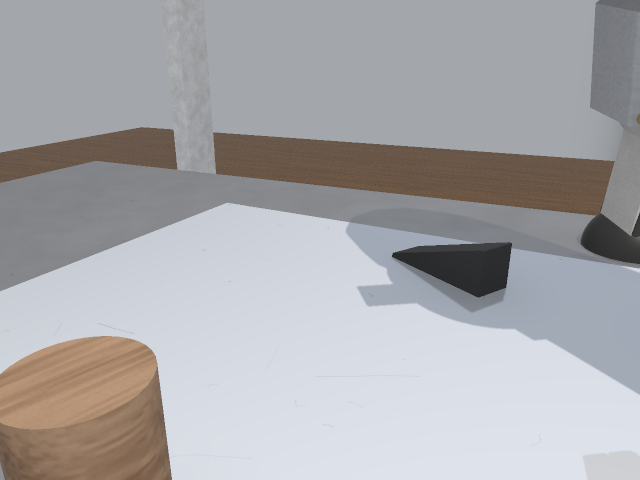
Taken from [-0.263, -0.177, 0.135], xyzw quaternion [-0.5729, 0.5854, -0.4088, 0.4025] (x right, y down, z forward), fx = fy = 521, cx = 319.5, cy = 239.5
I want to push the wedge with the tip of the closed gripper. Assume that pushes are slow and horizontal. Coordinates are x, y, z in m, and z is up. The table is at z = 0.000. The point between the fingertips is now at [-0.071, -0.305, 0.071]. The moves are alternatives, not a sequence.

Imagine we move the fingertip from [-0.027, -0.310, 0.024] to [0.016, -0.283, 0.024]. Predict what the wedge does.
It slides along with almost no turn.

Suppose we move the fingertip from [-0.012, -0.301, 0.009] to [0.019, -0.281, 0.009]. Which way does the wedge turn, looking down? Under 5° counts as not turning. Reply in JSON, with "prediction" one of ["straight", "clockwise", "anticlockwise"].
{"prediction": "straight"}

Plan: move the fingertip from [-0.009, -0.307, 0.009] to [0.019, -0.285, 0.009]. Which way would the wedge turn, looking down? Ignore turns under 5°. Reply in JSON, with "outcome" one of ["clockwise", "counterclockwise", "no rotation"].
{"outcome": "no rotation"}
